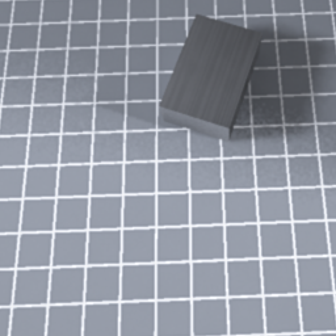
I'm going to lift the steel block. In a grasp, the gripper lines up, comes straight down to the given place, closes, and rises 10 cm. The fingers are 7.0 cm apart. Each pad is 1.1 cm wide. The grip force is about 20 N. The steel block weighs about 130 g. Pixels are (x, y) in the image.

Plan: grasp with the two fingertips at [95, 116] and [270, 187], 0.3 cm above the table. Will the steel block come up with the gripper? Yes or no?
No
